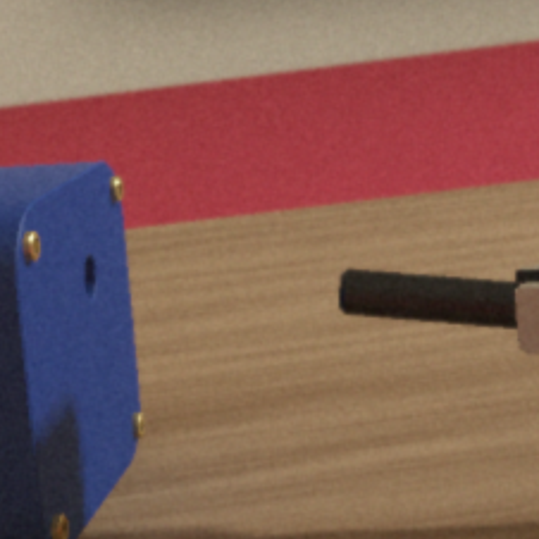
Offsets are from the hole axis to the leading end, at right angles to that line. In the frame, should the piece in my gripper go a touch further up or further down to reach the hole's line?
up
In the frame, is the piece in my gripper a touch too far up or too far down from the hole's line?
down
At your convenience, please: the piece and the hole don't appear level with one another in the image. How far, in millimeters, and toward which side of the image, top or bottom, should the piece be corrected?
Toward the top, 3.0 mm
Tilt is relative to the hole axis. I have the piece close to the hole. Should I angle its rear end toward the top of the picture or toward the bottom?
Top
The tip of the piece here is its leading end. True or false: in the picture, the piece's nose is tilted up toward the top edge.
True
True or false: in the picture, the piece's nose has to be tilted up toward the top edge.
False
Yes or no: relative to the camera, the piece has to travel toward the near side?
No
